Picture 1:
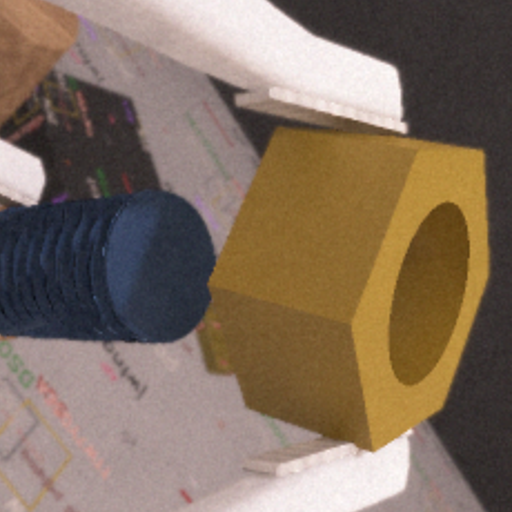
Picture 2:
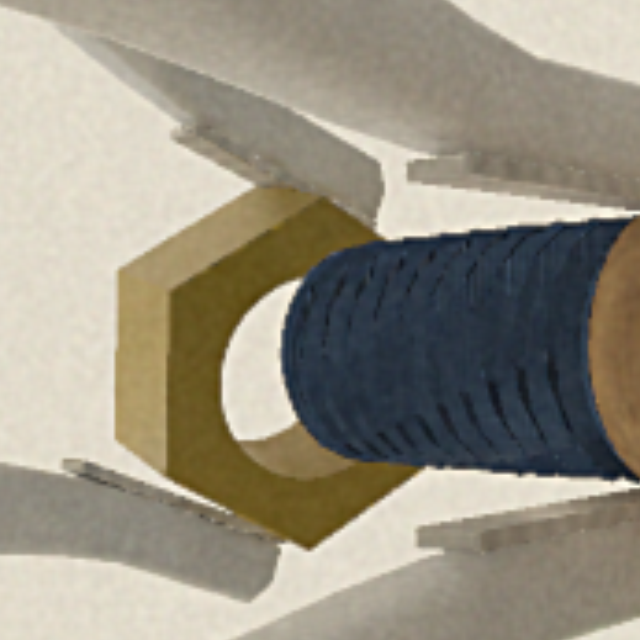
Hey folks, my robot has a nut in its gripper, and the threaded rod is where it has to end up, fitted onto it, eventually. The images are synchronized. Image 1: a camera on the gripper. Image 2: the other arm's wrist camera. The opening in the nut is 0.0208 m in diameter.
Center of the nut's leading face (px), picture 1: [302, 262]
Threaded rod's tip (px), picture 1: [167, 266]
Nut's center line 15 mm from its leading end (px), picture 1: [416, 290]
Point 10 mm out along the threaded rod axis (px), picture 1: [227, 264]
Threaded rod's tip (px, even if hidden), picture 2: [364, 353]
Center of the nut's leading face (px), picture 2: [316, 378]
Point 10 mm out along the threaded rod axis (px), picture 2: [300, 354]
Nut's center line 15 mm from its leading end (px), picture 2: [258, 352]
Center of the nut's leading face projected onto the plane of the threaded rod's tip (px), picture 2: [417, 379]
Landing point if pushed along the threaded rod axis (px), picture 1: [204, 266]
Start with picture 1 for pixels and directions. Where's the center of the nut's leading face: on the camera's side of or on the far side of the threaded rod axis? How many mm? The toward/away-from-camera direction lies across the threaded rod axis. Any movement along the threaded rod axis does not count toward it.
Far side, 6.7 mm
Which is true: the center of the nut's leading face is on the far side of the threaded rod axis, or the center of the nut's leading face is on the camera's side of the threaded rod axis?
Far side
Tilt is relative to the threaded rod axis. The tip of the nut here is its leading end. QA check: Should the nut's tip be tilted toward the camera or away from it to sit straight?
The tip should be tilted 5° away from the camera.
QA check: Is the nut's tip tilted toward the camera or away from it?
The tip is tilted 5° toward the camera.
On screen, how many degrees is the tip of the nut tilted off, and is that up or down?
14°, up
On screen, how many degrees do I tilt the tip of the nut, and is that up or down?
14°, down
